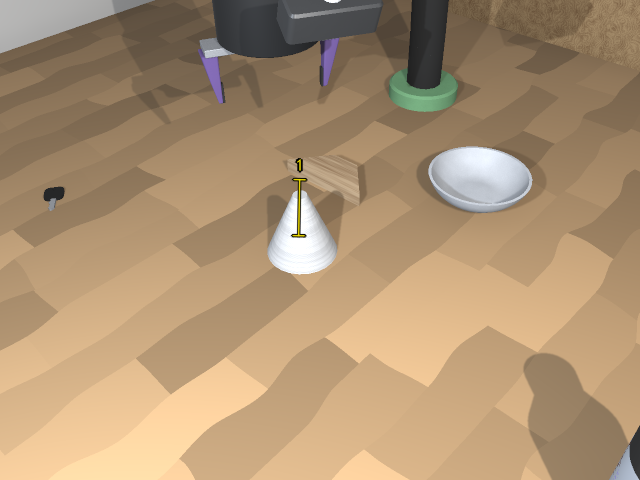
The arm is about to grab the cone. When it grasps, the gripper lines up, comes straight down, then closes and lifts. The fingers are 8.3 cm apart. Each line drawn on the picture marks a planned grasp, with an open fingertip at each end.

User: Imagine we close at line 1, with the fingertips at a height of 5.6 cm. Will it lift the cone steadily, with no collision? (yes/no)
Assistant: yes
